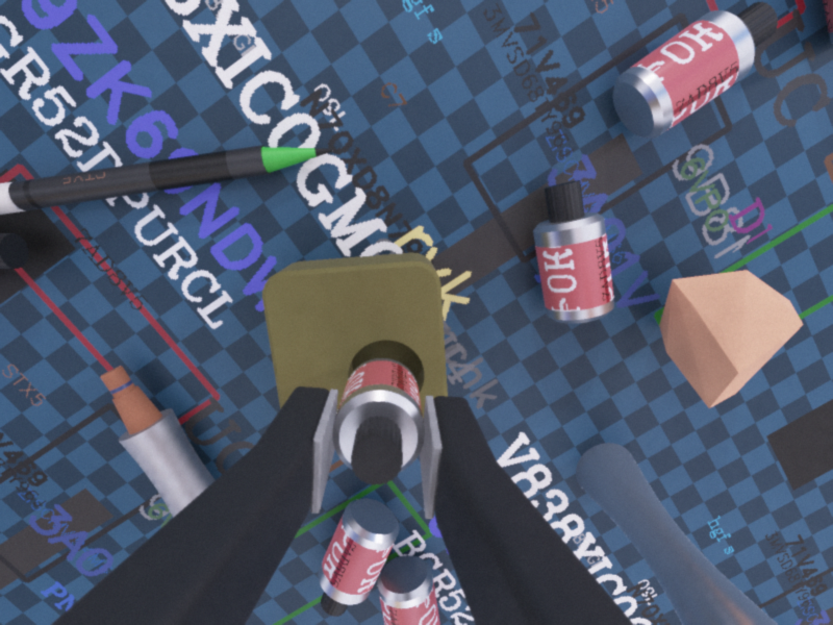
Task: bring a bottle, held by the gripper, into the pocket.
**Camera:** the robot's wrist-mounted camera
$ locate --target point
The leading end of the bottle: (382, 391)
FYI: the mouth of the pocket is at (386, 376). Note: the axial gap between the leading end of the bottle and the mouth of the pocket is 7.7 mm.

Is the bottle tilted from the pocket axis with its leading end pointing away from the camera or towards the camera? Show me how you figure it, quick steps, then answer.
If it were straight, the bottle would be seen about 24° from end-on
It's seen about 19° from end-on
Its rear end leans 24 - 19 = 5° towards the camera, so its leading end points away from the camera
So: away
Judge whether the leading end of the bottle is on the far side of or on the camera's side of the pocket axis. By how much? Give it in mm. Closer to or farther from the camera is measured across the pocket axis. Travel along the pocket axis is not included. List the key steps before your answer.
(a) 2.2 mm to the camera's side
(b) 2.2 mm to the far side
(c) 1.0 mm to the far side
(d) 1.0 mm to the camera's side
Leading end at (382, 391), pocket at (386, 376)
Gap along the axis ≈ 7.7 mm
Pushed straight in, it lands at (382, 382)
Its miss has a component of 6.0 px away from the camera
Scale that way ≈ 2.67 px/mm
Offset = 6.0 / 2.67 = 2.2 mm
So: b
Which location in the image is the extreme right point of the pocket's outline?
(424, 378)
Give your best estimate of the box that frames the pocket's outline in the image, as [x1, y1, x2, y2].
[348, 340, 424, 411]
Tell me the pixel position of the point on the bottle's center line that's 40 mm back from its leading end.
(378, 445)
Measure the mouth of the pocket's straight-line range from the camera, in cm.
15.8 cm
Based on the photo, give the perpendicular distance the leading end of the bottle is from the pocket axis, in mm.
2.5 mm
